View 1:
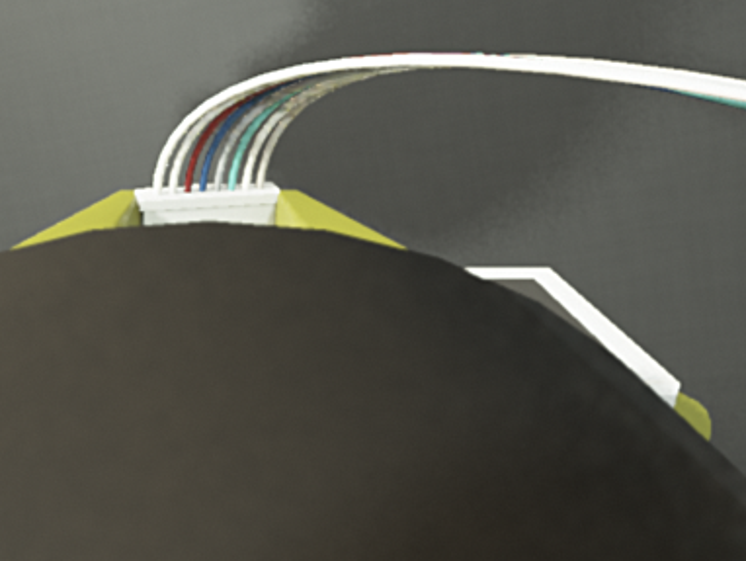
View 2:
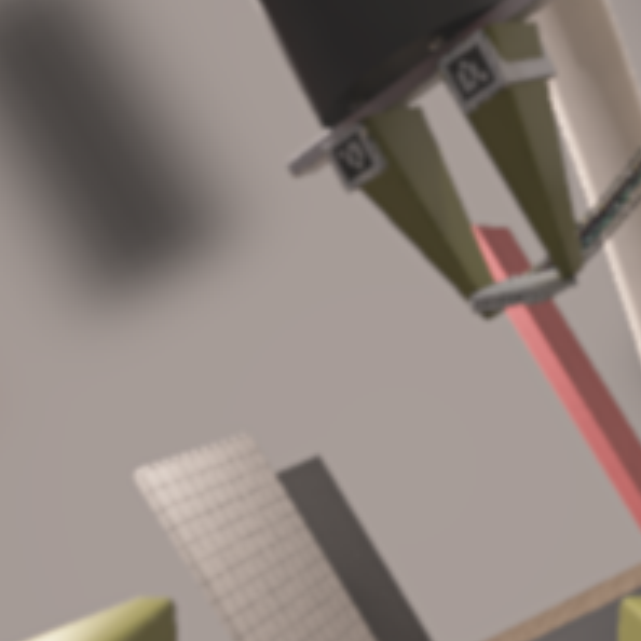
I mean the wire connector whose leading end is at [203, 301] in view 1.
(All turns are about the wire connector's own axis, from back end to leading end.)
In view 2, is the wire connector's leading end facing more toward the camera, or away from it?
toward

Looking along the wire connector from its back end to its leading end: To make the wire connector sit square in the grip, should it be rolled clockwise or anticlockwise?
clockwise
